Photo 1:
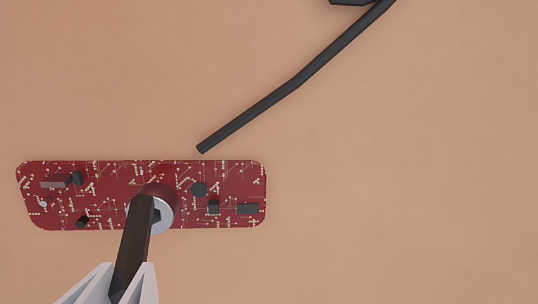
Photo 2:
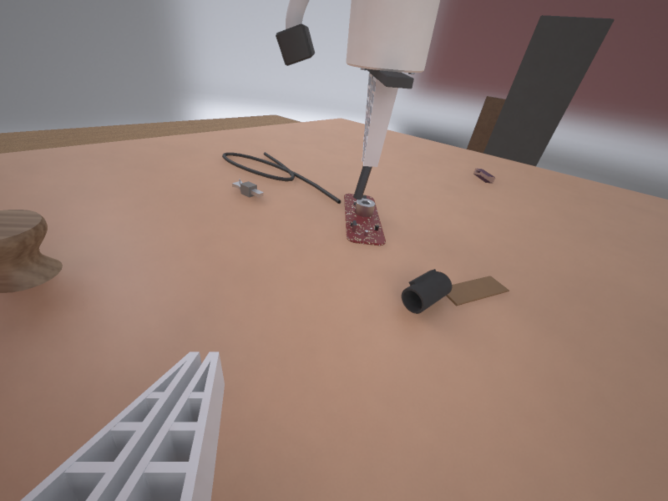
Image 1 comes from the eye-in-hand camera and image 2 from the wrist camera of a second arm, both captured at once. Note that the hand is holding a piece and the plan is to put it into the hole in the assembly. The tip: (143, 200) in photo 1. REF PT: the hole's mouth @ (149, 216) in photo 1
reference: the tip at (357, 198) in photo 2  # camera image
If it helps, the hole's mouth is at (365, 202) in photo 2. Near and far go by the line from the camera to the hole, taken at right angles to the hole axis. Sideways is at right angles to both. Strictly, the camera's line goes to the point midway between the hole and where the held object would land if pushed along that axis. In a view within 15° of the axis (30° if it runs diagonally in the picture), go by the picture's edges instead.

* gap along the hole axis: 0.3 cm
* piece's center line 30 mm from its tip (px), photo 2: (366, 169)
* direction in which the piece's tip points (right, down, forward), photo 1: [-0.22, -0.52, 0.83]
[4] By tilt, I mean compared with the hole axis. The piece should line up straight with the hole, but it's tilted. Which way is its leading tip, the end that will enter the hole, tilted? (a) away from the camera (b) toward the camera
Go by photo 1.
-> b
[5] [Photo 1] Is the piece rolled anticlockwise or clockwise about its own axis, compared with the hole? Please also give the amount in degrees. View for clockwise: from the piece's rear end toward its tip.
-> anticlockwise, 1.3°
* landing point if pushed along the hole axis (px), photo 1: (145, 197)
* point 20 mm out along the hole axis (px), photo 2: (369, 183)
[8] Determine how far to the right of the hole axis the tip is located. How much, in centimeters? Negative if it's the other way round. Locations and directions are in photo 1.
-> -0.5
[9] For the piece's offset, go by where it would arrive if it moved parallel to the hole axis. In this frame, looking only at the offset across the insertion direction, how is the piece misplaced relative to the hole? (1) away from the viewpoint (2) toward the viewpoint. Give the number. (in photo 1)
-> 2
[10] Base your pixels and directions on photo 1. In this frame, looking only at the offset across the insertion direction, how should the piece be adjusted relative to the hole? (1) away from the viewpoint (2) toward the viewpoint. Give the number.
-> 1
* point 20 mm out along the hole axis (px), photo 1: (132, 249)
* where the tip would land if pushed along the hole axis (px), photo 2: (356, 201)
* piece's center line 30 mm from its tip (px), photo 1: (131, 262)
